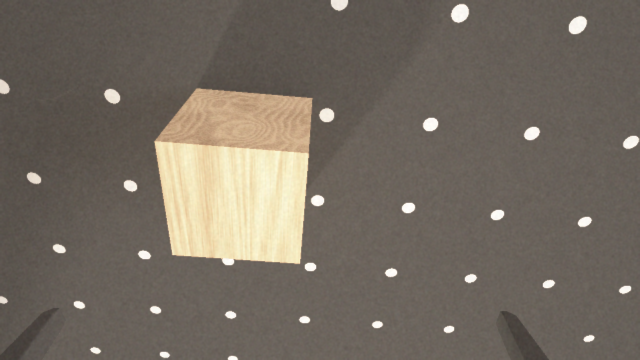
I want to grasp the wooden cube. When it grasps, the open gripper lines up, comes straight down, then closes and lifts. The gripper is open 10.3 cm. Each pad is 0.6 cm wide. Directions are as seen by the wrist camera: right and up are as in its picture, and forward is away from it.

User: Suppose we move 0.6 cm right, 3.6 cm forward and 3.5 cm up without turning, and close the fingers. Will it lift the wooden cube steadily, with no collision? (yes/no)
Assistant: yes

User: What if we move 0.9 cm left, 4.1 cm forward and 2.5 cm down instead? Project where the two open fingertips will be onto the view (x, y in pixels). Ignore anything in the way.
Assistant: (115, 346) and (417, 349)
